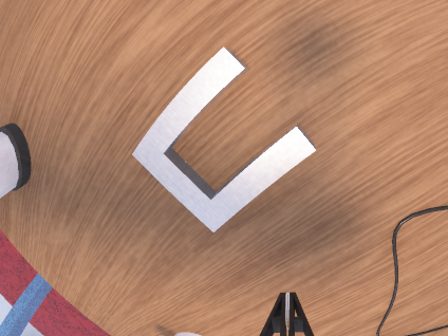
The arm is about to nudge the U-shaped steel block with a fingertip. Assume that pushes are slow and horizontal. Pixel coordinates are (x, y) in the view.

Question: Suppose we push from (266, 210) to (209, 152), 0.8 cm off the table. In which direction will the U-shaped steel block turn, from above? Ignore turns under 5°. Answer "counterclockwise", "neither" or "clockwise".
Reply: neither
